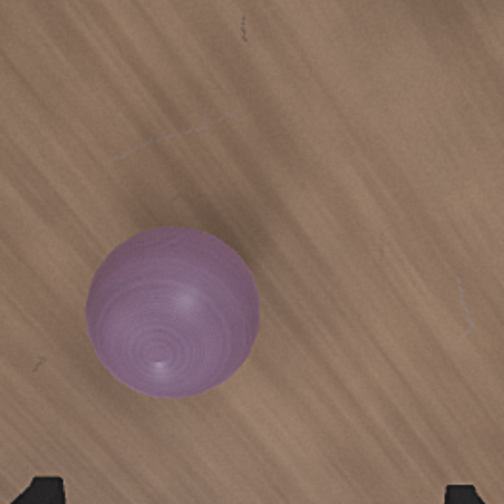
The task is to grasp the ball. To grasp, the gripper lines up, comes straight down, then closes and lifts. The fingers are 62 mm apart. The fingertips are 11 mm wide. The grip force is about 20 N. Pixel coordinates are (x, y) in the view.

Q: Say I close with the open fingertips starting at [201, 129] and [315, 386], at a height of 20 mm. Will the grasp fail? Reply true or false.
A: true
